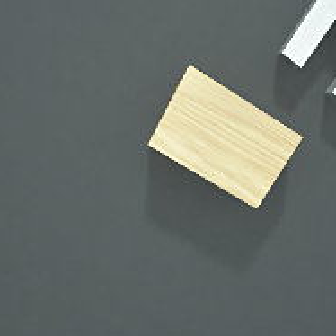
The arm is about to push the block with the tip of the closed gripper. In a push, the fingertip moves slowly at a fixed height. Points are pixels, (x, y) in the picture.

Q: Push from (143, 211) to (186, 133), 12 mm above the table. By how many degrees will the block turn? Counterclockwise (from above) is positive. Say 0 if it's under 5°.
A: -37
